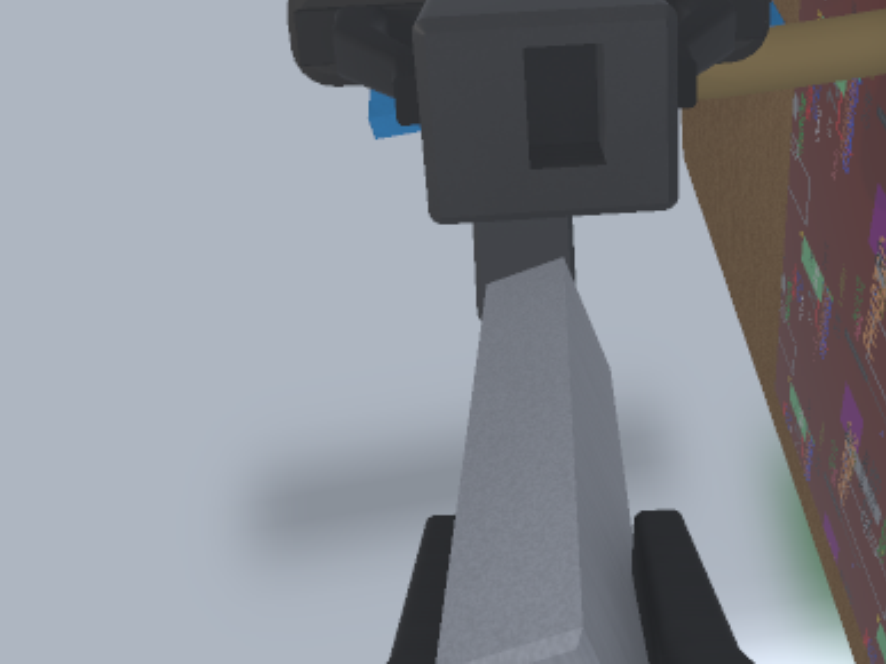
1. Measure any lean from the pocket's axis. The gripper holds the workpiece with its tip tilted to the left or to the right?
The tip is tilted to the right.

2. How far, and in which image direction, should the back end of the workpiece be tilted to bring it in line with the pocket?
2.7° to the right

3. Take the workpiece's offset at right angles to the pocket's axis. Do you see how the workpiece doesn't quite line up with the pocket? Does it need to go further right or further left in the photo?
It needs to go further right.

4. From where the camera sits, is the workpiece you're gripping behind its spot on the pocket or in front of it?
Behind

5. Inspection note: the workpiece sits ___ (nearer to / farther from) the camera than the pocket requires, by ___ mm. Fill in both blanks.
Farther from, 28.7 mm

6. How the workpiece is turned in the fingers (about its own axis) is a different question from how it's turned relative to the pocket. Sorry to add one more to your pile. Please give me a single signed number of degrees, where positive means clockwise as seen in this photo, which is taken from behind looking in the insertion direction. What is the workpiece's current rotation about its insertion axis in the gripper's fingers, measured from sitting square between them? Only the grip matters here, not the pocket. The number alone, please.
-21.9

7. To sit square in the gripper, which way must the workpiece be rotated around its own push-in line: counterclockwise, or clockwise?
It must be rotated clockwise, by 21.9 degrees.

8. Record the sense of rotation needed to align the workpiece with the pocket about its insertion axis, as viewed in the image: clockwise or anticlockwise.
clockwise

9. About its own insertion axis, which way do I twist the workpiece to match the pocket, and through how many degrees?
Clockwise, through 18.5 degrees.
